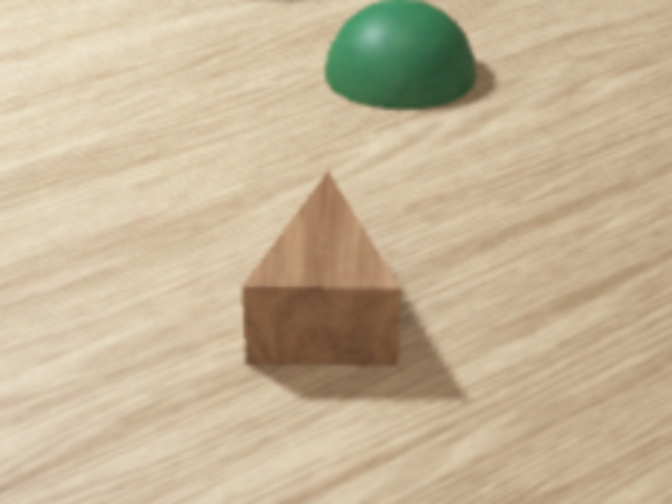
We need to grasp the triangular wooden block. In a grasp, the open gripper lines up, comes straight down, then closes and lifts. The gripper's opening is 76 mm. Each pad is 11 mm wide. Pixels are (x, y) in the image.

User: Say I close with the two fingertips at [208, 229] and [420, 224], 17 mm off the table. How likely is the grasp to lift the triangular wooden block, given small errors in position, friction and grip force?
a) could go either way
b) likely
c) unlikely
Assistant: b
